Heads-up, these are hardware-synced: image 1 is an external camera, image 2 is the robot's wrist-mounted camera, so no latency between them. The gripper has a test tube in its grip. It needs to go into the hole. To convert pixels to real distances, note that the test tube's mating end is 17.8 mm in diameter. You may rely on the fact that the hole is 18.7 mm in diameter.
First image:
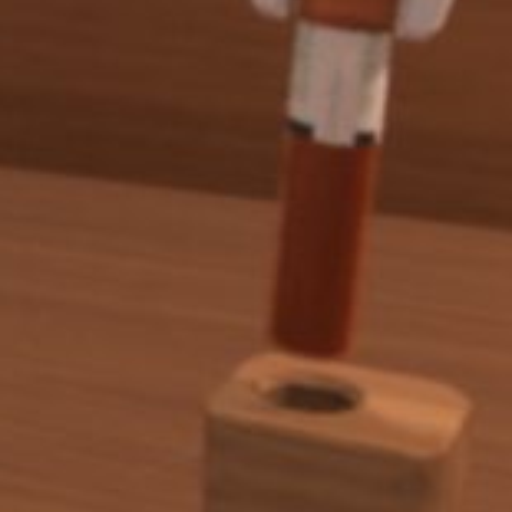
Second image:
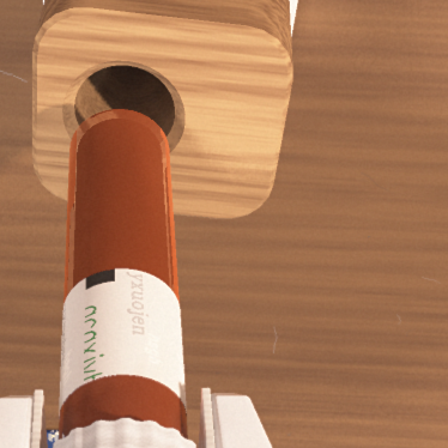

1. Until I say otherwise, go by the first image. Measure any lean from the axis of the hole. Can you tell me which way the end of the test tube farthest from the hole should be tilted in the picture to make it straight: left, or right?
Left

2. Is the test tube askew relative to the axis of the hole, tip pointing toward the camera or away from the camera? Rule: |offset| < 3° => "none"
none

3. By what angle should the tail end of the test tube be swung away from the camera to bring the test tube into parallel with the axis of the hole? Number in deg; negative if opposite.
+1

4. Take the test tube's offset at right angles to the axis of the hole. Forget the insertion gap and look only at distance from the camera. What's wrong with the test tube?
Too close to the camera.

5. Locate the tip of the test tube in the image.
[307, 347]

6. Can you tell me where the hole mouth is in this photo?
[308, 391]

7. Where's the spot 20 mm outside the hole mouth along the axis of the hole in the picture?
[310, 294]

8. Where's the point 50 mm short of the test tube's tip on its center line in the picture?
[336, 104]

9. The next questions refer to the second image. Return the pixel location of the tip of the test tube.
[119, 149]

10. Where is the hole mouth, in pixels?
[124, 117]

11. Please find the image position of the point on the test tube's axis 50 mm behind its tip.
[122, 339]

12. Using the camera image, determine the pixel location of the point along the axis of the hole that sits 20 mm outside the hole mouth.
[115, 180]

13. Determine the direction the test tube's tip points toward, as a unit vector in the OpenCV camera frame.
[-0.05, -0.73, 0.68]

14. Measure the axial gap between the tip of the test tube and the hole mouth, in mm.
9.3 mm

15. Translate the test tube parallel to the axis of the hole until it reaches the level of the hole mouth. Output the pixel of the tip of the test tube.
[123, 121]

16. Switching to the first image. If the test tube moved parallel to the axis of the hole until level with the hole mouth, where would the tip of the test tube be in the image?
[306, 393]
